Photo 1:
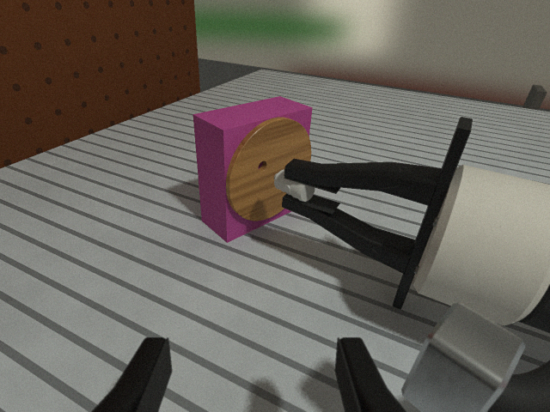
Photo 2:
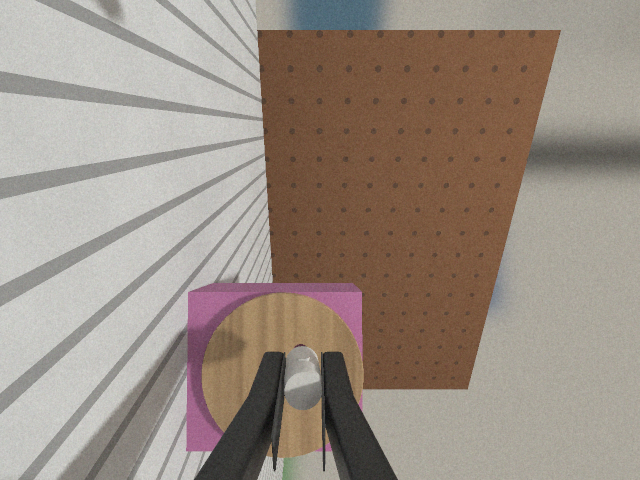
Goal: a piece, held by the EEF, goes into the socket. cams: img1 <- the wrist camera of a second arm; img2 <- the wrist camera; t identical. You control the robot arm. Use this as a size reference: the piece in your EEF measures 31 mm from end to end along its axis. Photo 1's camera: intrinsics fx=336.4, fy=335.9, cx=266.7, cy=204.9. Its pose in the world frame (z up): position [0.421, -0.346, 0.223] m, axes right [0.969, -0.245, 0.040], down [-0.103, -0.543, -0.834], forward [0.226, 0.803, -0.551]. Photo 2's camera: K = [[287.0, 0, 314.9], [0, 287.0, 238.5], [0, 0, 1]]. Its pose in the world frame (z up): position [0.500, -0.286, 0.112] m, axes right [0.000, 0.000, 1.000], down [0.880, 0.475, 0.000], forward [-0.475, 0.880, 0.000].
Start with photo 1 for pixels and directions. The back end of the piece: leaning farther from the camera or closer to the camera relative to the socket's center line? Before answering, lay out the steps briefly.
If it were straight, the piece would be seen about 51° from end-on
It's seen about 49° from end-on
Its back end leans 51 - 49 = 2° closer to the camera, so its tip points farther from the camera
So: closer
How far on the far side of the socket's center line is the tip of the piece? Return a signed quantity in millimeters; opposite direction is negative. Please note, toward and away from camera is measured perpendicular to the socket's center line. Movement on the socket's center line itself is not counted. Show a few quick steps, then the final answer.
Photo 1: tip at (276, 177), socket at (262, 166)
Photo 2: tip at (301, 358), socket at (300, 351)
Let g be the gap along the axis, d the offset away from photo 1's camera, and s the offset downward in photo 1
s ≈ 1.8 mm
In photo 1 it looks 12.8 mm out along the axis: 0.74 g + 0.67 d = 12.8
In photo 2 it looks 2.7 mm out along the axis: 0.34 g + 0.82 d - 0.47 s = 2.7
Solving: g = 21.4 mm, d = -4.6 mm
So: -4.6
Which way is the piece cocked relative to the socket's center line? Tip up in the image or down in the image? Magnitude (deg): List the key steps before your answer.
Tip at (276, 177)
30 mm back along its center line: (307, 191)
If it were straight, that would be at (306, 194)
The difference has a component of 2.5 px up in the image
At about 1.49 px/mm, that's 2.5 / 1.49 = 1.7 mm
Its back end leans asin(1.7 / 30) = 3° that way, so its tip points down in the image
So: down, 3°
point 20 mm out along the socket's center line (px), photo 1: (280, 176)
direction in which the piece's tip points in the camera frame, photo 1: [-0.66, -0.38, 0.65]
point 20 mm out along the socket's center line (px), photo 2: (298, 367)
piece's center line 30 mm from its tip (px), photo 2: (303, 389)
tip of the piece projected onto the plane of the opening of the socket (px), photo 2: (303, 342)
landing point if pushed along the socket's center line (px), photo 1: (257, 166)
